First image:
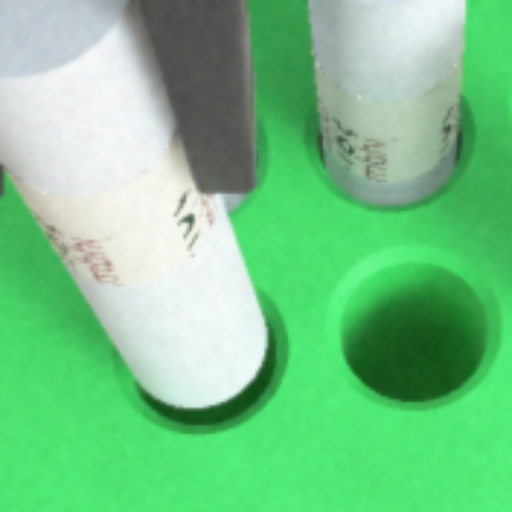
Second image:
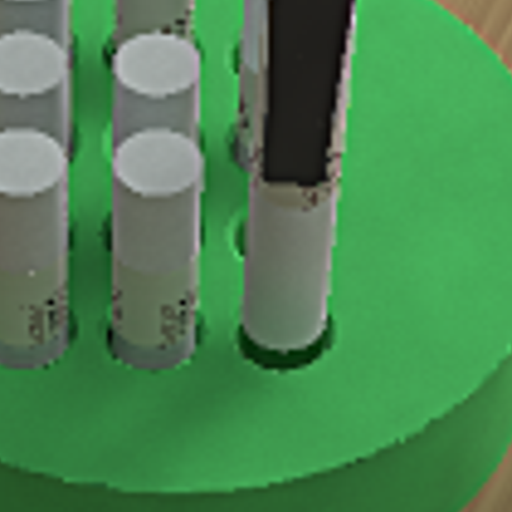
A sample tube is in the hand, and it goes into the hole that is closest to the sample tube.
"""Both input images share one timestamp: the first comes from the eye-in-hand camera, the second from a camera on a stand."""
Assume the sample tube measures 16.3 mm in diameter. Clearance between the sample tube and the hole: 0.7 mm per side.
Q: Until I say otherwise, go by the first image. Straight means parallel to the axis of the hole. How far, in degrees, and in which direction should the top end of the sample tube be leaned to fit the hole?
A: 2° to the right

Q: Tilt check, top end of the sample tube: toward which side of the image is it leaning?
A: Left
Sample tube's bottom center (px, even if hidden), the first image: (197, 343)
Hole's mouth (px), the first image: (200, 350)
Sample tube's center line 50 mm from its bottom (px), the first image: (109, 160)
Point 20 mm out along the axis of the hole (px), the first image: (179, 289)
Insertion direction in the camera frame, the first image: [0.02, 0.28, 0.96]
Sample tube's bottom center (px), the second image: (282, 321)
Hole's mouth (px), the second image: (281, 330)
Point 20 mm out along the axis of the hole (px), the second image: (287, 258)
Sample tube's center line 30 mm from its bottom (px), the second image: (291, 215)
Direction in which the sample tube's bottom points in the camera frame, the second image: [0.02, 0.50, 0.87]
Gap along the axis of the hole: 2.8 mm
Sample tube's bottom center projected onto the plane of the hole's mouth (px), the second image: (282, 330)
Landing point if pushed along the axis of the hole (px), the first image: (200, 350)

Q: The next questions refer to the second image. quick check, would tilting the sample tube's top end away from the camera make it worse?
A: no

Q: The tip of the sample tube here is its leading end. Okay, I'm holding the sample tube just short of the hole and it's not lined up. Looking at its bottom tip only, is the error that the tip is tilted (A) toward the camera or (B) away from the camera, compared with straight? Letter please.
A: B
